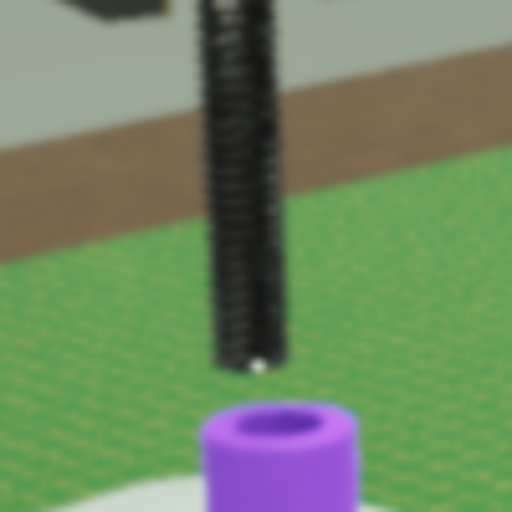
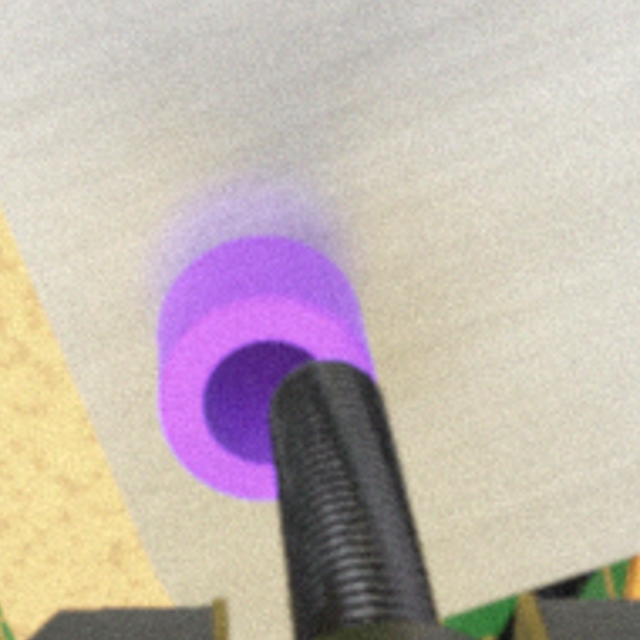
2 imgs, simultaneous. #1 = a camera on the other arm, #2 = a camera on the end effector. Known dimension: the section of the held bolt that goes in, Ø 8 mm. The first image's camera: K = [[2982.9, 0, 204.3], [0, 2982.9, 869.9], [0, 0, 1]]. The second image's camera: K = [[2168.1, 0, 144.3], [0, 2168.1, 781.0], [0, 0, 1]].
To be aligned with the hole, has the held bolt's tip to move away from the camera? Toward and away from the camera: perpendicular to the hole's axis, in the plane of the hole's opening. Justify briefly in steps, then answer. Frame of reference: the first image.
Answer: The first image: tip at [251, 362], hole at [278, 424]
The second image: tip at [326, 412], hole at [268, 402]
Let g be the gap along the axis, d the offset away from the first image's camera, and s the offset to the right in the first image
s ≈ -2.3 mm
In the first image it looks 6.0 mm out along the axis: 0.96 g + 0.28 d = 6.0
In the second image it looks 1.1 mm out along the axis: 0.39 g + 0.8 d - 0.46 s = 1.1
Solving: g = 7.3 mm, d = -3.5 mm
Answer: Yes

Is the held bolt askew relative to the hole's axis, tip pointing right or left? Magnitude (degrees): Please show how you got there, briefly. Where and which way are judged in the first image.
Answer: Tip at [251, 362]
30 mm back along its center line: [237, 42]
If it were straight, that would be at [234, 41]
The difference has a component of 3.0 px right
At about 10.95 px/mm, that's 3.0 / 10.95 = 0.3 mm
Its back end leans asin(0.3 / 30) = 1° that way, so its tip points left
Answer: Left, 1 deg

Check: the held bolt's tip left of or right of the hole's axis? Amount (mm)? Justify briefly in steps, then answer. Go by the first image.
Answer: Tip at [251, 362], hole at [278, 424]
Gap along the axis ≈ 7.3 mm
Pushed straight in, it lands at [254, 435]
Its miss has a component of 23.8 px left
Scale that way ≈ 10.29 px/mm
Offset = 23.8 / 10.29 = 2.3 mm
Answer: Left, 2.3 mm

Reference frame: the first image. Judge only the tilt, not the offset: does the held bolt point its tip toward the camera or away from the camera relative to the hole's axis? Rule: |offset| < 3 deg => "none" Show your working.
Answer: If it were straight, the held bolt would be seen about 75° from end-on
It's seen about 74° from end-on
Its back end leans 75 - 74 = 1° toward the camera, so its tip points away from the camera
Answer: none

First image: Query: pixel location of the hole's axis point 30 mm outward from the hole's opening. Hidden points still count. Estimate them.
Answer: [262, 113]

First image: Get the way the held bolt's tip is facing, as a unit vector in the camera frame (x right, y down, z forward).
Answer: [0.05, 0.90, 0.43]

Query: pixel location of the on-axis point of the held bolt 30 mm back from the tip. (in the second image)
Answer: [364, 622]

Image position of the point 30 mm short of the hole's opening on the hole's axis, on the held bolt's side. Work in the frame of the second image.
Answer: [294, 605]

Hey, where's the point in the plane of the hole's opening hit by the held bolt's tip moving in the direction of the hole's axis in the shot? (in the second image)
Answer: [318, 371]
